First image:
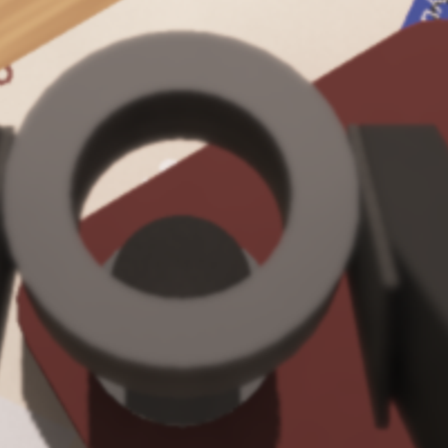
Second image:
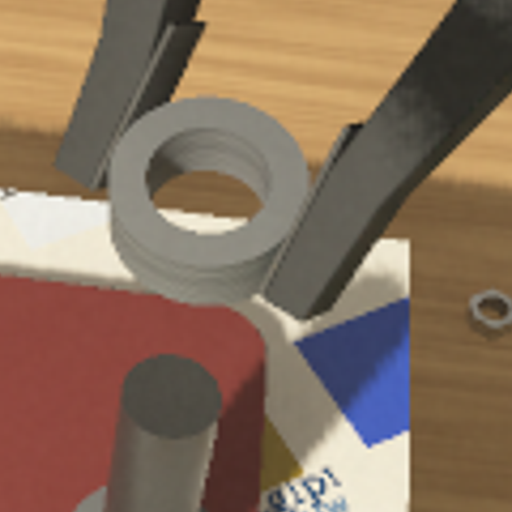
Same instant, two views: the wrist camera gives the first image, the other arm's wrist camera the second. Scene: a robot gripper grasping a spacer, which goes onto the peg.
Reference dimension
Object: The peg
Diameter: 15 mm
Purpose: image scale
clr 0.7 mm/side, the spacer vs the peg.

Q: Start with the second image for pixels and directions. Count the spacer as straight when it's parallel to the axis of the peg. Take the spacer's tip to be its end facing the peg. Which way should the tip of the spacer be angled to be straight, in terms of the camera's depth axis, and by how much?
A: Toward the camera, 8°

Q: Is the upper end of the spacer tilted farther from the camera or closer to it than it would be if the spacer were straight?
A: closer

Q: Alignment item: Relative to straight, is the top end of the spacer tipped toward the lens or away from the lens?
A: The top end is tipped 8° toward the lens.

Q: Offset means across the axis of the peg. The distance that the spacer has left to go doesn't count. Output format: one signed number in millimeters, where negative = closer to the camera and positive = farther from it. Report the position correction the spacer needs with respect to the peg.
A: -0.7

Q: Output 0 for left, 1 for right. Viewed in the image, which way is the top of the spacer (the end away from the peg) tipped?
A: 0

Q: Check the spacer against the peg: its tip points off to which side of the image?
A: Right
